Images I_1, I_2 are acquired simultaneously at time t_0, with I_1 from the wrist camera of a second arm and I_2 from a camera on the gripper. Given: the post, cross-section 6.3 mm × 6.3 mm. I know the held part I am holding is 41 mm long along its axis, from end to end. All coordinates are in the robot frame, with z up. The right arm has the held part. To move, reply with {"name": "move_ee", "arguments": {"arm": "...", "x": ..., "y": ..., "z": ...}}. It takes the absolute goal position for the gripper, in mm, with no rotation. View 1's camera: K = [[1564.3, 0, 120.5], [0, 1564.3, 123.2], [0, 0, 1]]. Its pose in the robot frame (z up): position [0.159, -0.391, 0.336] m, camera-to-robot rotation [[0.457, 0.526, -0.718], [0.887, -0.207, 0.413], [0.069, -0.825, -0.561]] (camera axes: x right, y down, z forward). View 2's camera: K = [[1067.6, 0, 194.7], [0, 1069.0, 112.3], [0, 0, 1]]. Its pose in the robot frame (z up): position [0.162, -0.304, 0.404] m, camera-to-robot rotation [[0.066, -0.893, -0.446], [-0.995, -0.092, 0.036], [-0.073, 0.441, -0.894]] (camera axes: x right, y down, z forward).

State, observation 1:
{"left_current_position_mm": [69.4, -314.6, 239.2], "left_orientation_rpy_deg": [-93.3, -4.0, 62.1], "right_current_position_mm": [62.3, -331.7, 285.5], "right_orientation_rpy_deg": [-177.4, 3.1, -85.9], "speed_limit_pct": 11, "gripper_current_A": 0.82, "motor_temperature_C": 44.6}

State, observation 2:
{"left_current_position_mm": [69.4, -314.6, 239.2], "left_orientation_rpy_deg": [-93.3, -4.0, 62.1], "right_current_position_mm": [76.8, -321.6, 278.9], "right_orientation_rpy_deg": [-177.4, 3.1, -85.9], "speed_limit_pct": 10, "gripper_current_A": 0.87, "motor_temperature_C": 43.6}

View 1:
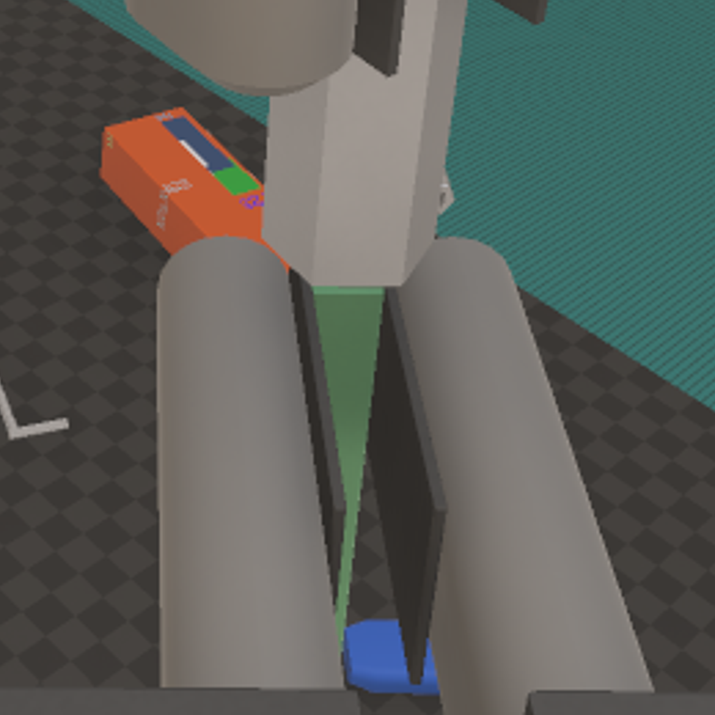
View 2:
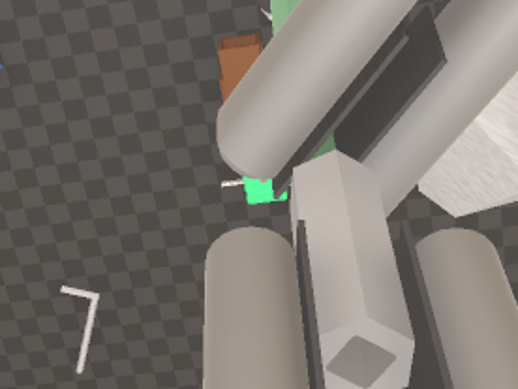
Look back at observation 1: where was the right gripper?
[62.3, -331.7, 285.5]
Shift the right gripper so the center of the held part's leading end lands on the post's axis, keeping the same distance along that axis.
{"name": "move_ee", "arguments": {"arm": "right", "x": 74.4, "y": -319.8, "z": 278.9}}
